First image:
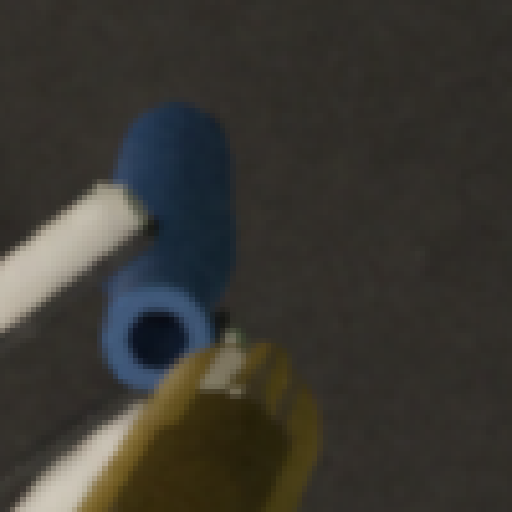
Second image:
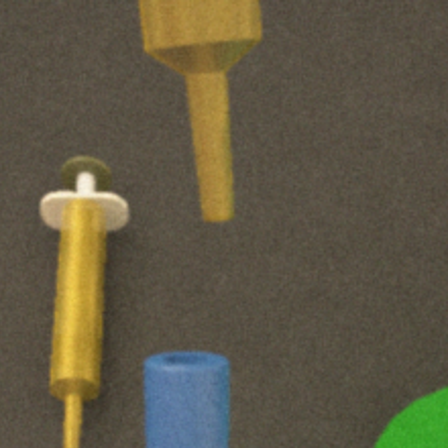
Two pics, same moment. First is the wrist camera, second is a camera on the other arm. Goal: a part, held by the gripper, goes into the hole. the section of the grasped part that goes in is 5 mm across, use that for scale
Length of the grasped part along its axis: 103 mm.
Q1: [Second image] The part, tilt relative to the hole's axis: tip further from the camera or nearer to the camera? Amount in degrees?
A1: further, 7°
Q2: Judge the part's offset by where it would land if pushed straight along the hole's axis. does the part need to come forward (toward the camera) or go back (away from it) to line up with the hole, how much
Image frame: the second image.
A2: forward, 10 mm
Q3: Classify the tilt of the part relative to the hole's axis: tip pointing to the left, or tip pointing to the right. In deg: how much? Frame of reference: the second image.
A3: right, 6°
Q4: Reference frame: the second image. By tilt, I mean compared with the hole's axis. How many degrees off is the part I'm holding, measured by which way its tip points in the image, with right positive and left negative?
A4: 6°
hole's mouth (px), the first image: (157,339)
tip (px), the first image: (267,363)
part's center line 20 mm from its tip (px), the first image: (234,429)
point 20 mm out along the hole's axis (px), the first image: (151,398)
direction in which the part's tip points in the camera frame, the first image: [0.22, -0.42, 0.88]
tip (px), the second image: (218,218)
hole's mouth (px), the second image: (186,359)
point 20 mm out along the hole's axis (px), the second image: (184,191)
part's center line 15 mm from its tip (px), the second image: (207,92)
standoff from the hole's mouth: 17 mm
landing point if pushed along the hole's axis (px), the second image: (218,346)
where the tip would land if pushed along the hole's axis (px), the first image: (263,316)
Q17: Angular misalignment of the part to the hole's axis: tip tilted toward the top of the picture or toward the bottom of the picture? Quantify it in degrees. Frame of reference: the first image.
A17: 0°
